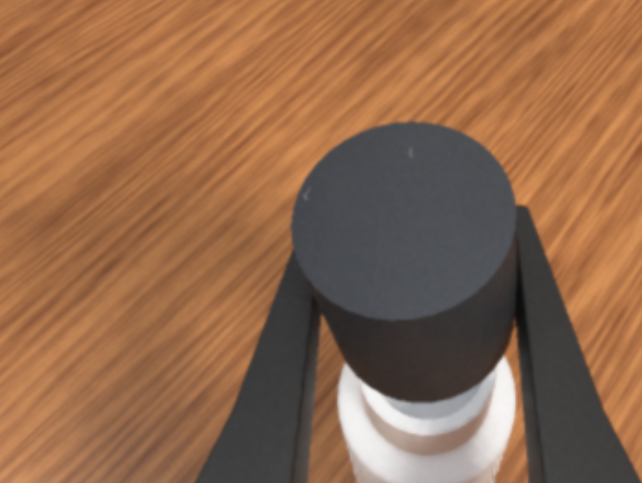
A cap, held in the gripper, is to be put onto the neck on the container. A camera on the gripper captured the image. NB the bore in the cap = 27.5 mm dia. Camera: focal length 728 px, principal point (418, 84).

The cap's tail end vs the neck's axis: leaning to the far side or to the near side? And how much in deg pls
0 deg

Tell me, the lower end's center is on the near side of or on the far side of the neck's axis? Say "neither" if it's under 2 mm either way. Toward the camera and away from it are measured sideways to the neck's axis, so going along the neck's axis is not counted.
neither

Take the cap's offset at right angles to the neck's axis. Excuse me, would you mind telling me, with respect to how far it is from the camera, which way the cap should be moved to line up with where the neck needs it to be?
Nearer the camera

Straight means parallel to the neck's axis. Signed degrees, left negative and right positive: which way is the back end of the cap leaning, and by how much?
-6°

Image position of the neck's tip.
(427, 358)

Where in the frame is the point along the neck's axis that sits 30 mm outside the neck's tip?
(429, 287)

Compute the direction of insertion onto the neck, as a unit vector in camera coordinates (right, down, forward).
[0.00, 0.65, 0.76]

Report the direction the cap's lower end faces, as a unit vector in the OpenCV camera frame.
[0.10, 0.65, 0.75]

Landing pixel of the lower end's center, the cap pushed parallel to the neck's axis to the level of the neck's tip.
(423, 350)

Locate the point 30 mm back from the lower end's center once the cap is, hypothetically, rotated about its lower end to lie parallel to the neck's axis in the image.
(425, 217)

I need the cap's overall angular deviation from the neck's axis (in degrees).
6 deg
